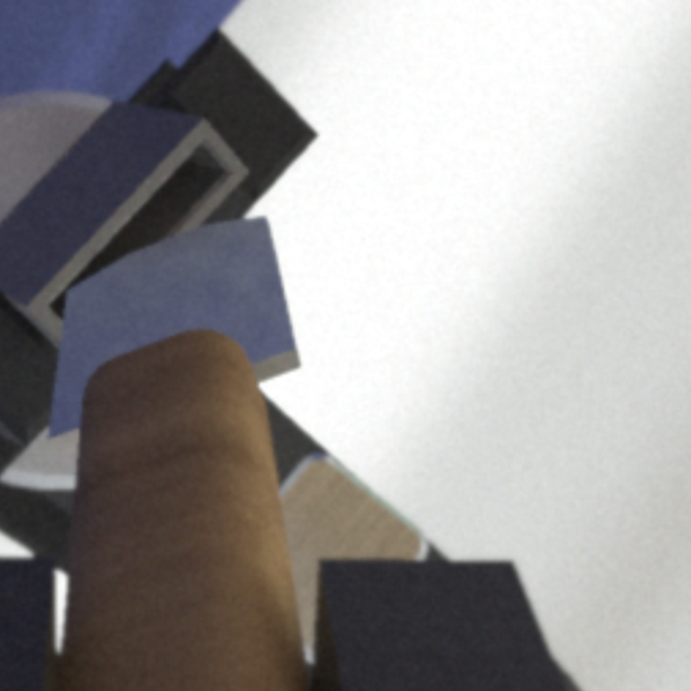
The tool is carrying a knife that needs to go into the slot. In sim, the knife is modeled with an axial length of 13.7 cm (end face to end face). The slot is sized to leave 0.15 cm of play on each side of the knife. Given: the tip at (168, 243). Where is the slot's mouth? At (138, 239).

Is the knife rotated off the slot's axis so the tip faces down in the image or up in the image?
up

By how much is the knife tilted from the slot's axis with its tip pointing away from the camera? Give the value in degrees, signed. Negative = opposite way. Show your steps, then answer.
Tip at (168, 243)
50 mm back along its center line: (173, 377)
If it were straight, that would be at (333, 308)
The difference has a component of 111.2 px closer to the camera
At about 9.23 px/mm, that's 111.2 / 9.23 = 12.0 mm
Its tail end leans asin(12.0 / 50) = 14° that way, so its tip points farther from the camera
Final answer: +14

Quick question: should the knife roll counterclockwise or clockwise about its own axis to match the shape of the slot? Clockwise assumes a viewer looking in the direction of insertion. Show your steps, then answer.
Across its tip, its midline runs from (133, 256) to (204, 229)
Matched to the slot, that would run from (140, 268) to (197, 217)
So it's rolled about 21° clockwise
Final answer: counterclockwise
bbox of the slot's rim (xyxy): [49, 142, 228, 333]
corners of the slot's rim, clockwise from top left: (203, 142), (228, 171), (75, 333), (49, 306)
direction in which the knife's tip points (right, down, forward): [-0.01, -0.50, 0.87]
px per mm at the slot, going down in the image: 8.1
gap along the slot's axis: 10.2 mm
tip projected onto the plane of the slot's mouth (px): (142, 232)
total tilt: 20°
